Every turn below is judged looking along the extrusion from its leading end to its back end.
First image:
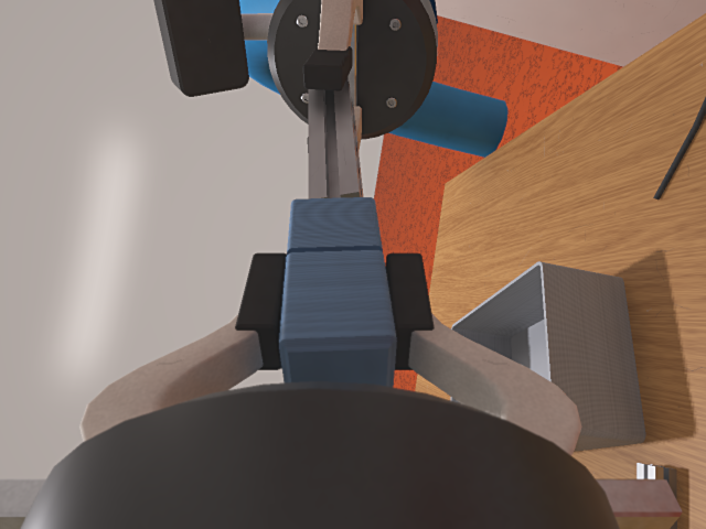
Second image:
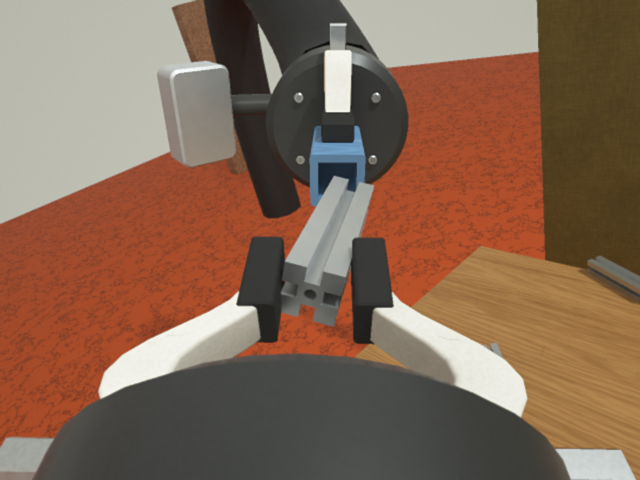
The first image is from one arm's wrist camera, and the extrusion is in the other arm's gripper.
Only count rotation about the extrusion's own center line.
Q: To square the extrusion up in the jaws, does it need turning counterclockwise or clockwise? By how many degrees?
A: Clockwise, 10.3°
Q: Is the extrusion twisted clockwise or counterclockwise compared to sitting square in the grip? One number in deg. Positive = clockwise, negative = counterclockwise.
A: -10.3
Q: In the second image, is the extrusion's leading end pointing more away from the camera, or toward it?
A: Away
